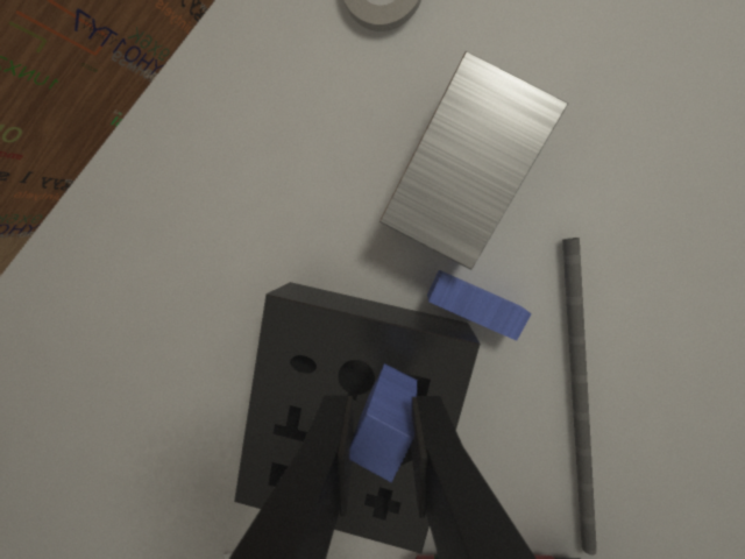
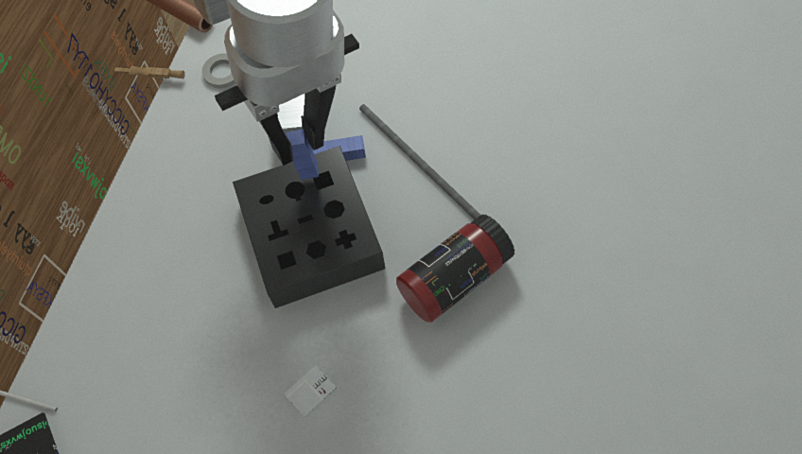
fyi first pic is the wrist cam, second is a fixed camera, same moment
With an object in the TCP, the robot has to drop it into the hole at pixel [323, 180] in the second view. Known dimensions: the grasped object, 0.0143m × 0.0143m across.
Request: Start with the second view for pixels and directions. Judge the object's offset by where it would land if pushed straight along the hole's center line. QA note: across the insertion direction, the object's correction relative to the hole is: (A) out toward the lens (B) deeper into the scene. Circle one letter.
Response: A

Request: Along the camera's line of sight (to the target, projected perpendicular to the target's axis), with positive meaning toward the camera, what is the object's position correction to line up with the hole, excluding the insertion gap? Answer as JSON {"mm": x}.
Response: {"mm": 5}

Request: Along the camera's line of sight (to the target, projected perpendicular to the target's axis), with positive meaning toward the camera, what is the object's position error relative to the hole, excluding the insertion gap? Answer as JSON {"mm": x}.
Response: {"mm": -5}

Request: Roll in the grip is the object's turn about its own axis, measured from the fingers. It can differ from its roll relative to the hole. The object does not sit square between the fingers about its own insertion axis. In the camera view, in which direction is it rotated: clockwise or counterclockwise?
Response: Clockwise

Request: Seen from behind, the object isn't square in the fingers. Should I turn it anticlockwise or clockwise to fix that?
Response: anticlockwise

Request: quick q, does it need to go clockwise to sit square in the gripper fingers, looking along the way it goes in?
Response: no

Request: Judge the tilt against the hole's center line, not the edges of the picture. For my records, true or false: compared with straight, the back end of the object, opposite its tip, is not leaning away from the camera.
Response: False

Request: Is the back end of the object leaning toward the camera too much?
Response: No

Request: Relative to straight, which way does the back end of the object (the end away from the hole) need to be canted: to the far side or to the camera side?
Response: Camera side

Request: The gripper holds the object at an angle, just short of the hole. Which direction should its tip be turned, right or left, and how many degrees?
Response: Left, 4 degrees

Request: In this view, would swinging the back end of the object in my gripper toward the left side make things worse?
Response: Yes

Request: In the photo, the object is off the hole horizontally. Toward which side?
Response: The left side

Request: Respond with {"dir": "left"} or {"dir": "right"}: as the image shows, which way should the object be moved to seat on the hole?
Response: {"dir": "right"}

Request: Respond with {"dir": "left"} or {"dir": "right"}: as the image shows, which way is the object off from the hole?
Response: {"dir": "left"}

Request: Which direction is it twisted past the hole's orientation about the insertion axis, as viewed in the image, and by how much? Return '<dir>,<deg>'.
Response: clockwise,13

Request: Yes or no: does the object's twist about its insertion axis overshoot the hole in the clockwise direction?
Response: Yes

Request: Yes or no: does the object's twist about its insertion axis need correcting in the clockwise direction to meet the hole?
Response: No
